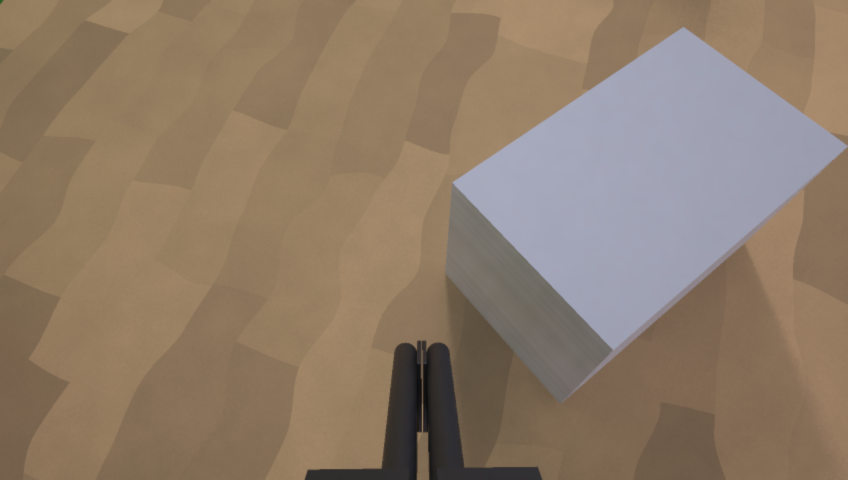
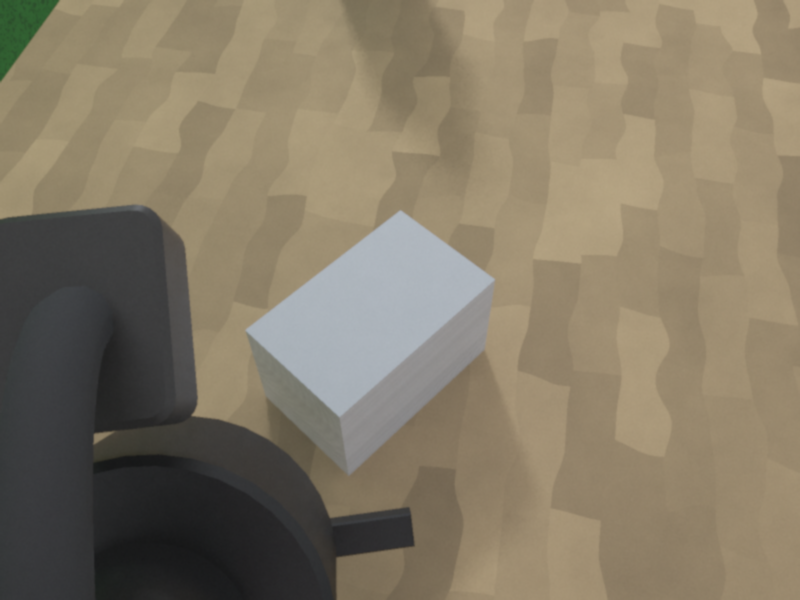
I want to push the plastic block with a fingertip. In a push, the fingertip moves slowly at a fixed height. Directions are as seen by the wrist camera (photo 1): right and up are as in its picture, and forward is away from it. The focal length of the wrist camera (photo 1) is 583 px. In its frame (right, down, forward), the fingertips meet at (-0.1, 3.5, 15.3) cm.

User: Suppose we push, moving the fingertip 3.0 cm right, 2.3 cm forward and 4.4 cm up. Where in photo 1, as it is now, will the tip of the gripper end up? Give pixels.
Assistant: (521, 210)

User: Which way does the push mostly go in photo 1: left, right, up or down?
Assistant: up

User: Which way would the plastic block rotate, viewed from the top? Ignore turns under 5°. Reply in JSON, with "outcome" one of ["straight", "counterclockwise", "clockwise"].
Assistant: {"outcome": "clockwise"}
